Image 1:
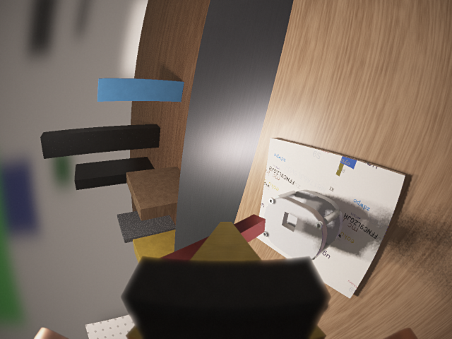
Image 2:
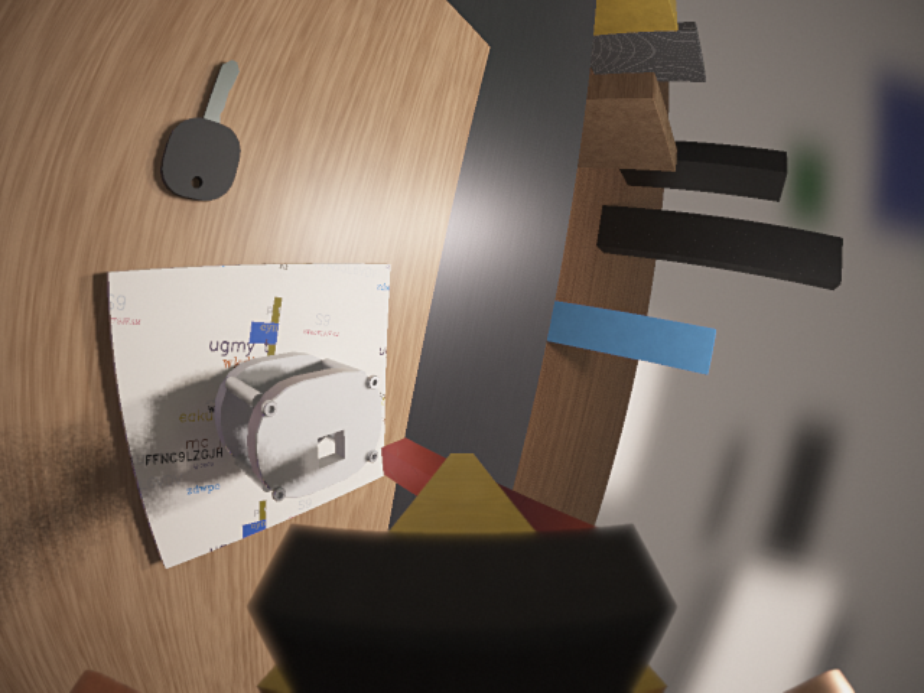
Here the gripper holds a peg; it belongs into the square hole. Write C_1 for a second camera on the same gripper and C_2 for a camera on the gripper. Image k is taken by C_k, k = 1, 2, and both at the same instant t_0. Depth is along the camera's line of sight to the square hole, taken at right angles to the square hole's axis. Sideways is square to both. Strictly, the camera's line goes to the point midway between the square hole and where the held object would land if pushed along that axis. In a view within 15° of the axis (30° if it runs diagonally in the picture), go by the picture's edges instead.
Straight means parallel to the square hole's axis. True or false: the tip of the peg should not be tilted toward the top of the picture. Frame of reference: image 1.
True
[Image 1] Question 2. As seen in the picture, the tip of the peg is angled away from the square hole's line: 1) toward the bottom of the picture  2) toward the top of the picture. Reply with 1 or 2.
2
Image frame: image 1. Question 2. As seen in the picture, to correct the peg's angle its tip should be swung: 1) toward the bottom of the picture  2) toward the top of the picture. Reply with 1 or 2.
1
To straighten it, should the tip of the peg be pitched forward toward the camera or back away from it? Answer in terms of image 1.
The tip should be pitched forward toward the camera.
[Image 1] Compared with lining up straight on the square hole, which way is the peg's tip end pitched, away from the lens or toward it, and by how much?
Away from the lens, 4°
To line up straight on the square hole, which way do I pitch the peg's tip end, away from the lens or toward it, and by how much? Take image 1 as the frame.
Toward the lens, 4°
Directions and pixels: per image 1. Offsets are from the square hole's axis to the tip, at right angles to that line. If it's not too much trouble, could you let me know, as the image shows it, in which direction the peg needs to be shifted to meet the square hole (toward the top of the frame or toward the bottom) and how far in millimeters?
Toward the bottom of the frame, 7.2 mm
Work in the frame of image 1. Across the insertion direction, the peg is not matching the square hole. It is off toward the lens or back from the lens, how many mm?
Back from the lens, 8.5 mm.
